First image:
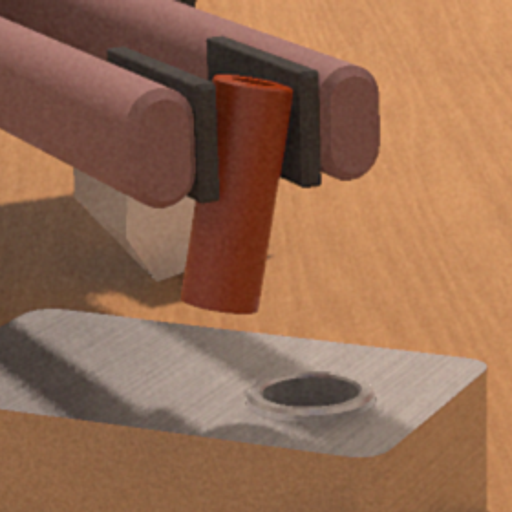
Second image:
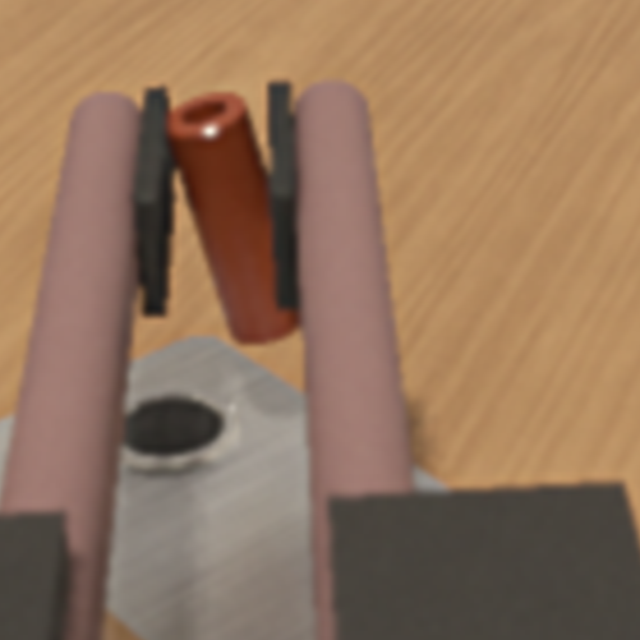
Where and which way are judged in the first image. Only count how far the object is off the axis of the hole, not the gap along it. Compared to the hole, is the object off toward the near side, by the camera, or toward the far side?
Toward the near side, 4.0 mm.

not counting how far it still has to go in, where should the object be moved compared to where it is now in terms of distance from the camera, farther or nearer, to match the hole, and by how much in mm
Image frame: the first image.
farther, 4.0 mm

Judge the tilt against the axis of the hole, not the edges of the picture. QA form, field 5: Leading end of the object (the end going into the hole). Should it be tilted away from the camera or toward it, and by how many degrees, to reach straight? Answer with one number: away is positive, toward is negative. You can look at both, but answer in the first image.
6.2°

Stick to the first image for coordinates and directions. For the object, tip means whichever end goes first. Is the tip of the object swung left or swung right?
It's swung left.

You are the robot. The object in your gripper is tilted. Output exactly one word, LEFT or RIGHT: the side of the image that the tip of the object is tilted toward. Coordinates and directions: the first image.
LEFT

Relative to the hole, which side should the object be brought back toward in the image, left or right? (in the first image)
Right

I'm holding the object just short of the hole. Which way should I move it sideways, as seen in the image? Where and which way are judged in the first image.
Right.

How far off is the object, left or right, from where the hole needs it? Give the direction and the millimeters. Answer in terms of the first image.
8.3 mm left
